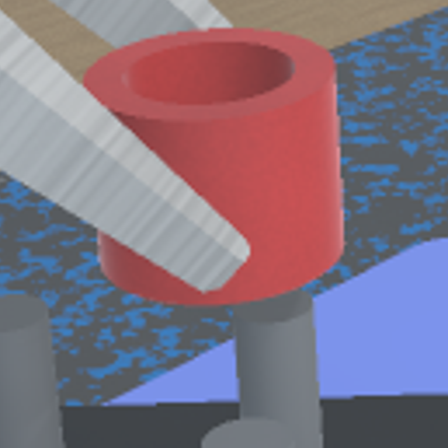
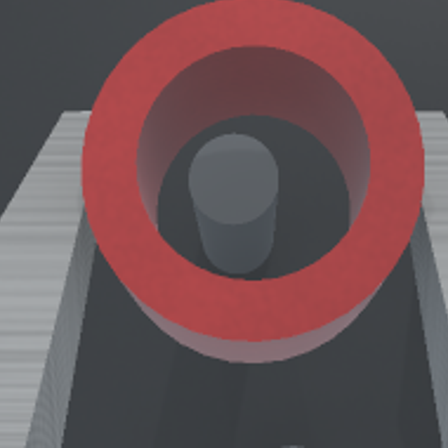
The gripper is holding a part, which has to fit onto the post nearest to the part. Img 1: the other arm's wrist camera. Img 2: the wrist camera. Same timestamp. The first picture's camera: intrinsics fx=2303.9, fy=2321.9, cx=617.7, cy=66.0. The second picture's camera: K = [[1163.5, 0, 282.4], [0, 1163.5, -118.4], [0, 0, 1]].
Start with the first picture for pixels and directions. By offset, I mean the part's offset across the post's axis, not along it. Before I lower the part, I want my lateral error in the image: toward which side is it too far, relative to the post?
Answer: The left.

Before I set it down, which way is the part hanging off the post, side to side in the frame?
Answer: Left

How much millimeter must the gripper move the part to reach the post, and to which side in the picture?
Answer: 5 mm to the right
